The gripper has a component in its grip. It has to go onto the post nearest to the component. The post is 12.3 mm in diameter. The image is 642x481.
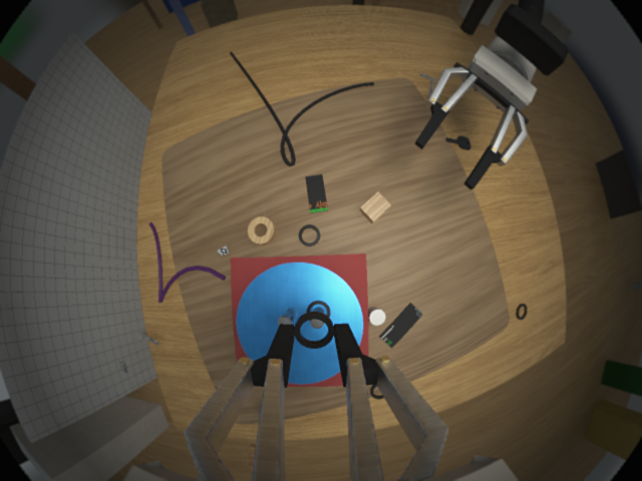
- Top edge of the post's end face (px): (316, 317)
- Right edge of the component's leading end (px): (333, 328)
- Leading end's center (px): (314, 329)
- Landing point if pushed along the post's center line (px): (316, 316)
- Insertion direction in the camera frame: [0.02, 0.13, 0.99]
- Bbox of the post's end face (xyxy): [311, 317, 322, 327]
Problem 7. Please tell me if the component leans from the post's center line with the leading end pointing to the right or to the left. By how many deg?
Hard to tell from this view: probably between 11° left and 26° right. A closer look or another angle would help.
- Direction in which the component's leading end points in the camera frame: [-0.03, -0.09, 1.00]
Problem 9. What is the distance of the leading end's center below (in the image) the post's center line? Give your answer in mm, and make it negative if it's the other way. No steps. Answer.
-6
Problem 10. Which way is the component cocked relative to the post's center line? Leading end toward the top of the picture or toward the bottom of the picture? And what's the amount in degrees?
Hard to tell from this view: somewhere between 31° up and 6° down. A closer look or another angle would help.
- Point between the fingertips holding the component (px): (314, 331)
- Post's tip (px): (317, 322)
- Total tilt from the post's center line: 13°
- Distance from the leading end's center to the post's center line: 6 mm
